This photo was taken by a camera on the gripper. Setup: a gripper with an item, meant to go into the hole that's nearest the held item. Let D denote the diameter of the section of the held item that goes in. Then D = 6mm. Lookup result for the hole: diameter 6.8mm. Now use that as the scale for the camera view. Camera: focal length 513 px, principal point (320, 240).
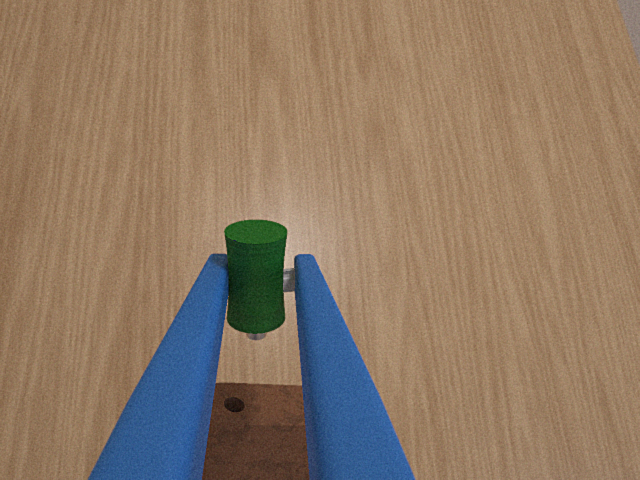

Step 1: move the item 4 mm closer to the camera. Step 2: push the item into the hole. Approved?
Not yet. That move goes the wrong way. Tilt the item's rear end 14° right and 2° farther from the camera, pivoting on its tip. Move the item 4 mm farther from the camera. Then push it straight in.

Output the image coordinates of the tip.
(256, 334)

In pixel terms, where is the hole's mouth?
(234, 404)

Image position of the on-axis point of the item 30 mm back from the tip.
(256, 239)

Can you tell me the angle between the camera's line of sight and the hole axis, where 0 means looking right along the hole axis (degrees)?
49°

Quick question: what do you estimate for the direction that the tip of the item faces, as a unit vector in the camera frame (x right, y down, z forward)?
[-0.05, 0.92, 0.40]

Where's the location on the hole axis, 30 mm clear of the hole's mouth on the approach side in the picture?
(257, 326)

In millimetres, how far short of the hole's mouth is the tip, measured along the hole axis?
30 mm

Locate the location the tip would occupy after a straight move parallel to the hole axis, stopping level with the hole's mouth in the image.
(232, 414)

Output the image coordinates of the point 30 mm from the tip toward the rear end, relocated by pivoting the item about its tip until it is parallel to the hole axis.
(283, 242)
